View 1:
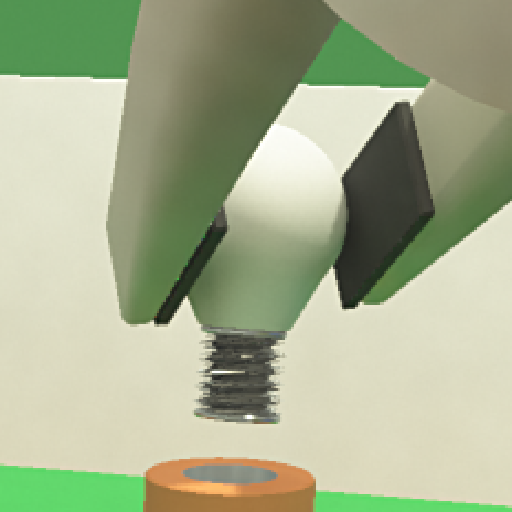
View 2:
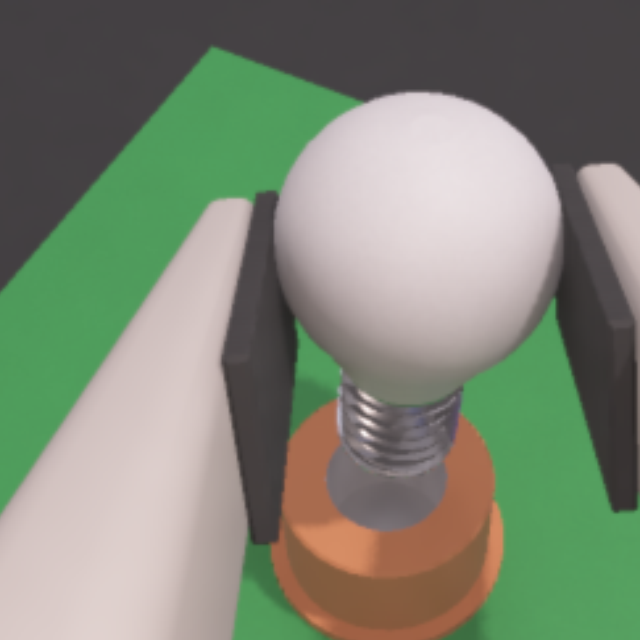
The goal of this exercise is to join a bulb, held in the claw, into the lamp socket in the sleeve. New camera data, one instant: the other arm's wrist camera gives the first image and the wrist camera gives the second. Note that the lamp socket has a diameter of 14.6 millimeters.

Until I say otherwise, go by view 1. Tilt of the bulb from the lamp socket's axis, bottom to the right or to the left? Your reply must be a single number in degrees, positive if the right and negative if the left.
-2.7

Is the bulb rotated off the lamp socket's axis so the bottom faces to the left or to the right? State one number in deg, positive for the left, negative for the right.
2.7

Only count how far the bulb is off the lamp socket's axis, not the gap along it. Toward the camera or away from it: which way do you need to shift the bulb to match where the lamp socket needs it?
Toward

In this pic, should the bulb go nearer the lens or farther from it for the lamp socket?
Nearer

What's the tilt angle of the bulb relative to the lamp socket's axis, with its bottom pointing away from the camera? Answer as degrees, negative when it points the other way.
-6.4

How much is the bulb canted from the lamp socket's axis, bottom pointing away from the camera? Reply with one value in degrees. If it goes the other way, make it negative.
-6.4
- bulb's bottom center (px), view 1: (237, 419)
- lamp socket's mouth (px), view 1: (229, 474)
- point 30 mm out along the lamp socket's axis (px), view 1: (235, 278)
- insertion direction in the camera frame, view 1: [-0.03, 0.99, 0.13]
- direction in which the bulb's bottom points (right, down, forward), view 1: [-0.08, 1.00, 0.02]
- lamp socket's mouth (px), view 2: (386, 476)
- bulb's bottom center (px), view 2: (395, 432)
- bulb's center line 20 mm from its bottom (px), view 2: (410, 316)
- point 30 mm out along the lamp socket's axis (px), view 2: (385, 329)
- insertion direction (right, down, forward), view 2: [-0.01, 0.59, 0.81]
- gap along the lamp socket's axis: 8 mm
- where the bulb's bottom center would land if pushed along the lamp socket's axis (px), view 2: (395, 469)
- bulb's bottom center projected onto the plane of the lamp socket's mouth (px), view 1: (235, 472)

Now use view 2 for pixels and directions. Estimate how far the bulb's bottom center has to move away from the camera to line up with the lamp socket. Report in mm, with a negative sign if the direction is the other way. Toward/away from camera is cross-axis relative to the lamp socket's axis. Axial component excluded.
-1

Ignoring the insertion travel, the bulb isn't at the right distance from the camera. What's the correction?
Bring it closer to the camera.

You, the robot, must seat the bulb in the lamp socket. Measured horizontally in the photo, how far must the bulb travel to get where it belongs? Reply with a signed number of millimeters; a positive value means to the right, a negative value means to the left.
-1 mm

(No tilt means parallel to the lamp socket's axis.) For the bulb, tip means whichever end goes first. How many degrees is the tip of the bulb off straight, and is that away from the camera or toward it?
5.5°, toward the camera

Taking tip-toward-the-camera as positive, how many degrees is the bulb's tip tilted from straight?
5.5 degrees
